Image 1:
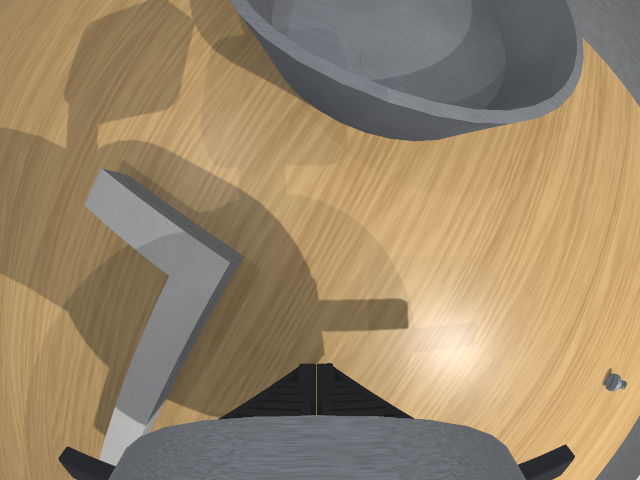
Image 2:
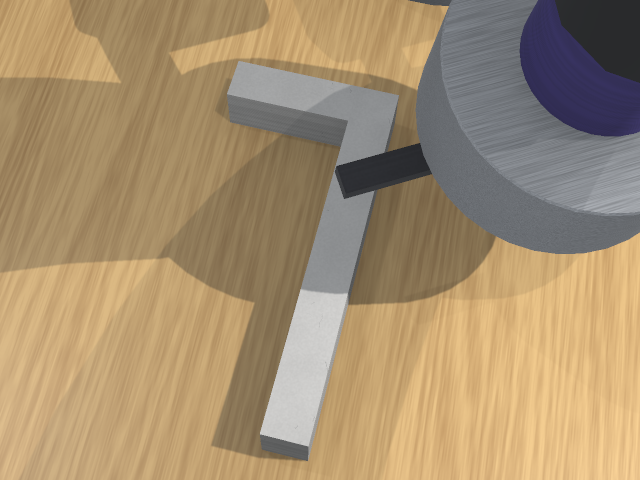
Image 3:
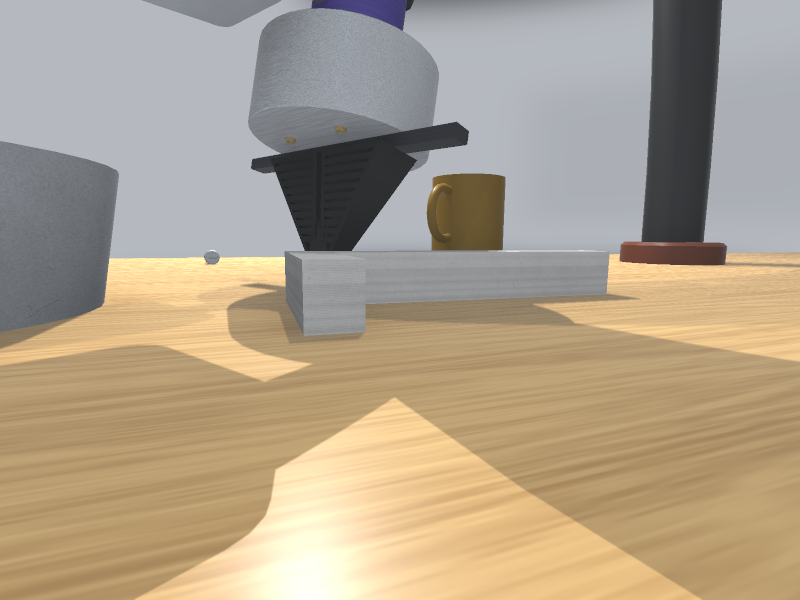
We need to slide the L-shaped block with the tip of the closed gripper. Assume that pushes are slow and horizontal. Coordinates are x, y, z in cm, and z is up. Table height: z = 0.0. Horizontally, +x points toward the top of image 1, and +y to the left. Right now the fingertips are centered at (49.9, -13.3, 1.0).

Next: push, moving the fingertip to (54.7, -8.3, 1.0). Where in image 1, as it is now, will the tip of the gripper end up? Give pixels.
(171, 237)

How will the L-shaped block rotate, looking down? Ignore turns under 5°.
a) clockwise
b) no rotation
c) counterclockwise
c

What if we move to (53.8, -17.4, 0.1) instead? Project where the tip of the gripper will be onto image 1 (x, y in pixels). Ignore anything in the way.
(429, 262)
